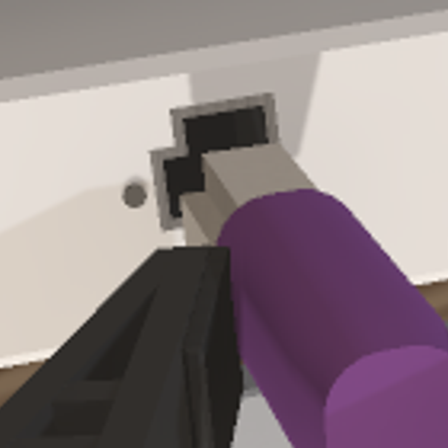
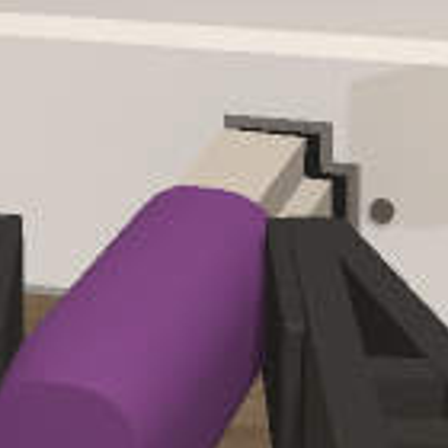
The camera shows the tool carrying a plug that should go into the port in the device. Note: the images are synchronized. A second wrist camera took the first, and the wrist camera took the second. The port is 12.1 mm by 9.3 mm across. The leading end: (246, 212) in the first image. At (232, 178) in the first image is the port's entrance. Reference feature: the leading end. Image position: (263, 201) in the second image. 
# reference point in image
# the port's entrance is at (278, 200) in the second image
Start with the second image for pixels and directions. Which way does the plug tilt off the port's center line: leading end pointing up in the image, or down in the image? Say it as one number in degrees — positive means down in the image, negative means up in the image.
0
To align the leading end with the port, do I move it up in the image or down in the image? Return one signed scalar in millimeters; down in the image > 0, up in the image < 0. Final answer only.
1.6
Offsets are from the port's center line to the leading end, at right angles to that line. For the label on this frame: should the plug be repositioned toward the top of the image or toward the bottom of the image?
Bottom
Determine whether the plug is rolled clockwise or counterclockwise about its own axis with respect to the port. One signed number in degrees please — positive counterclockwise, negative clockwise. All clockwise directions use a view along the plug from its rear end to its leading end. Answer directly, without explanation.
-2
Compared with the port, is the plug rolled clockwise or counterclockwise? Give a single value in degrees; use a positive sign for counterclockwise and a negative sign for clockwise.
-2
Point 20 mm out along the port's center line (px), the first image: (287, 254)
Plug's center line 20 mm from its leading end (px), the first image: (304, 295)
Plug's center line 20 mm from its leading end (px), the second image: (190, 302)
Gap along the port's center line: 4.7 mm
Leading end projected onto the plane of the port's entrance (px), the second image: (278, 181)
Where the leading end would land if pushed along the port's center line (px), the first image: (234, 195)
